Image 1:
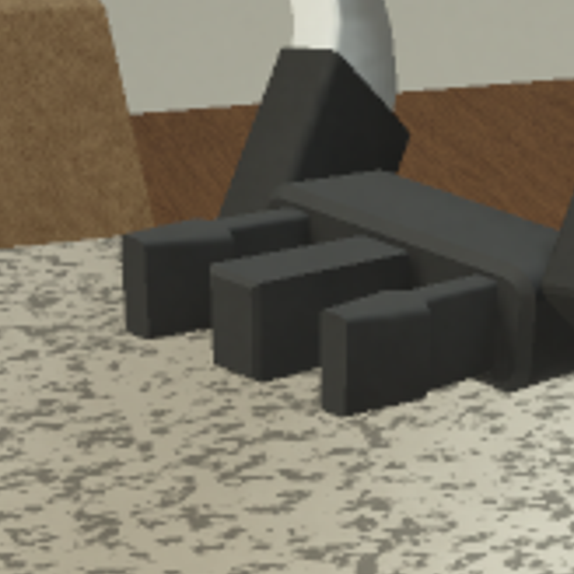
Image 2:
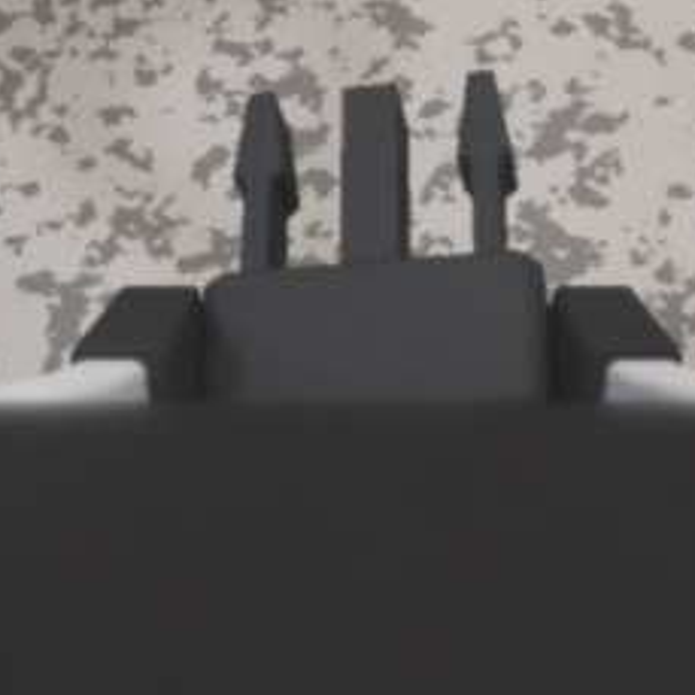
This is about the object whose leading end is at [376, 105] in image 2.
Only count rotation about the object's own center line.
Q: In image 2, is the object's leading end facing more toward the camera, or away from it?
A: away
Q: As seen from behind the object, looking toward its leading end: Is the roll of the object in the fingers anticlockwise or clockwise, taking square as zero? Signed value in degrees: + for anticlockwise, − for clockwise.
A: 9.9
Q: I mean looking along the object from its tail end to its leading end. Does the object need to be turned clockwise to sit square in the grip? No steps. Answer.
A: yes
